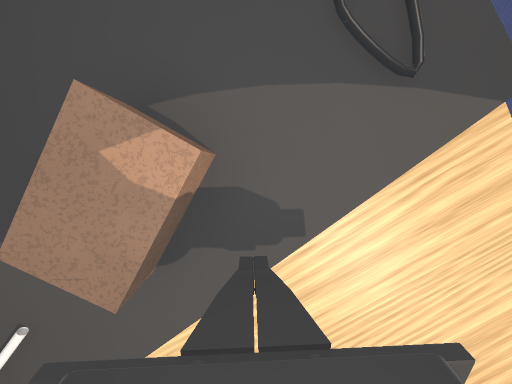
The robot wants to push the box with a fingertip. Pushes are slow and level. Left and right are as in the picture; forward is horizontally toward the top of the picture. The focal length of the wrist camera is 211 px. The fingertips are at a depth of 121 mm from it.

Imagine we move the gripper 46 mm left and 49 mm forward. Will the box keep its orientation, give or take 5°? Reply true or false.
false

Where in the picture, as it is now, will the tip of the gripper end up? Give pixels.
(168, 176)
